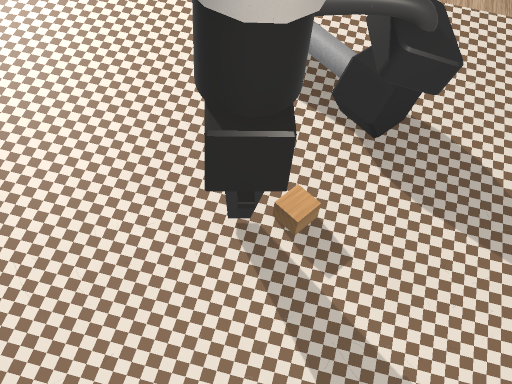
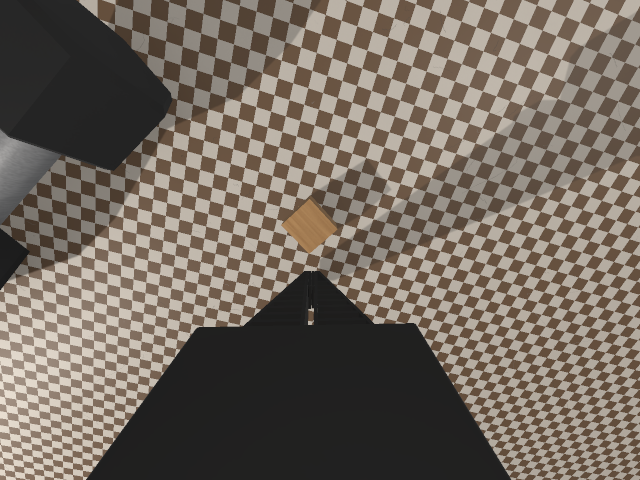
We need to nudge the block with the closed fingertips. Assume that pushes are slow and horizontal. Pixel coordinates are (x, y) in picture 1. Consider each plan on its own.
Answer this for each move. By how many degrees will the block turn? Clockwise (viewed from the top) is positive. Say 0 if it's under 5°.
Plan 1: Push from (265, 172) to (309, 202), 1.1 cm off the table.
46
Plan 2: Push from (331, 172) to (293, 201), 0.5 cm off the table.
-44
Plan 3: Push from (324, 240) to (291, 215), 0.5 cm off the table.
42
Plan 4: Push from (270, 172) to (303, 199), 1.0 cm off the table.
44
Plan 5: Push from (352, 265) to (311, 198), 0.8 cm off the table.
-53
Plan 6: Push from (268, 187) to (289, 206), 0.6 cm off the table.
0
